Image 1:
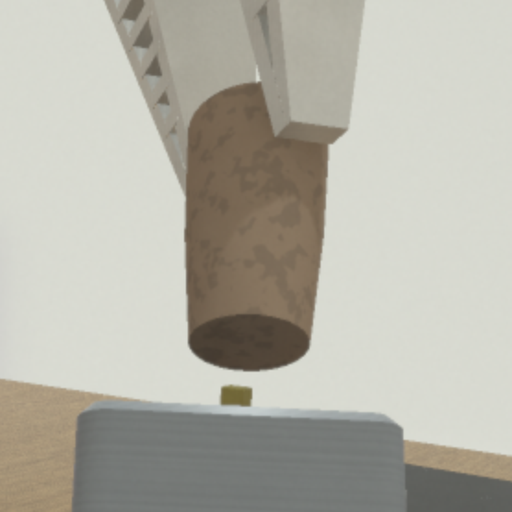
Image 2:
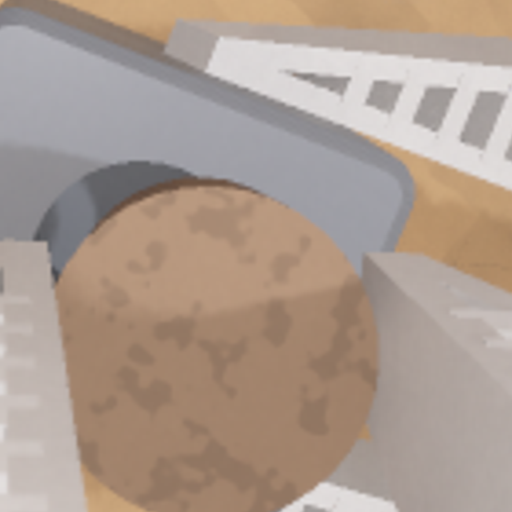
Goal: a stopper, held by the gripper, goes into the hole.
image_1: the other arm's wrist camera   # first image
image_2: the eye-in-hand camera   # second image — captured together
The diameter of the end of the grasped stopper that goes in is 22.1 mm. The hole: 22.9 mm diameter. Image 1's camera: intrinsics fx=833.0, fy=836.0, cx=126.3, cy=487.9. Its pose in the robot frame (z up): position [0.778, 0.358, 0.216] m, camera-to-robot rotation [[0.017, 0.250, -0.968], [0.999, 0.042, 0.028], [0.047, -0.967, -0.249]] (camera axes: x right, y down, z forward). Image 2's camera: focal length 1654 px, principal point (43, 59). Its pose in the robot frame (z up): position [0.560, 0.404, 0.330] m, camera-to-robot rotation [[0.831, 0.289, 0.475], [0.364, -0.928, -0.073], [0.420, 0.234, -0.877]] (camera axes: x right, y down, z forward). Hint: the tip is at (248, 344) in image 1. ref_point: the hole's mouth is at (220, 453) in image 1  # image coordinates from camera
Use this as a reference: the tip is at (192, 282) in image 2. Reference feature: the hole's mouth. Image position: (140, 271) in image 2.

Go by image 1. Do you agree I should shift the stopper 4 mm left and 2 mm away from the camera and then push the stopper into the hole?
Not yet. Swing the stopper's back end 2.1 degrees left and 4.6 degrees toward the camera, pivoting on its tip. Then make that move, and push it straight in.
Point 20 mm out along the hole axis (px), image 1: (221, 330)
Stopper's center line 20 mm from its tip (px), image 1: (253, 231)
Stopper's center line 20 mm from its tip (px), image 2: (200, 314)
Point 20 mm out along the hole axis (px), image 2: (150, 315)
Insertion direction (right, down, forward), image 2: [0.01, -0.07, 1.00]
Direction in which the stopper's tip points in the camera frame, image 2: [0.06, 0.00, 1.00]
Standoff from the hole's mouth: 17 mm
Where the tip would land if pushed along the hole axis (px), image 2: (180, 249)
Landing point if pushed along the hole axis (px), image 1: (247, 449)
